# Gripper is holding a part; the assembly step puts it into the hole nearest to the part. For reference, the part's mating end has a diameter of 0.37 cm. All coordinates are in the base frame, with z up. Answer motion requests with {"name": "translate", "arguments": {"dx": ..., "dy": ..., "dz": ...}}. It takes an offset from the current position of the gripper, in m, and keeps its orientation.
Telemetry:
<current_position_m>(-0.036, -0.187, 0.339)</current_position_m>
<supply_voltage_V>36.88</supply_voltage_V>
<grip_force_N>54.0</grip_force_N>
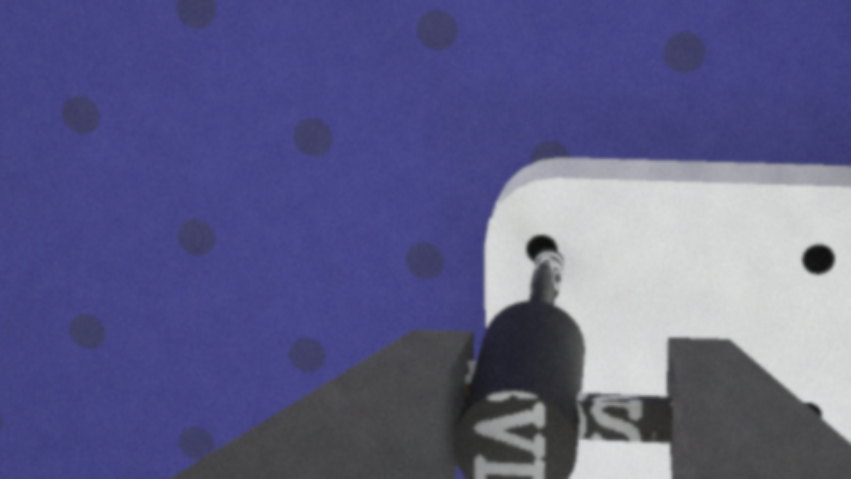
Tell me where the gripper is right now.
(-0.036, -0.187, 0.339)
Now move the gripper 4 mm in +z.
{"name": "translate", "arguments": {"dx": 0.000, "dy": 0.000, "dz": 0.004}}
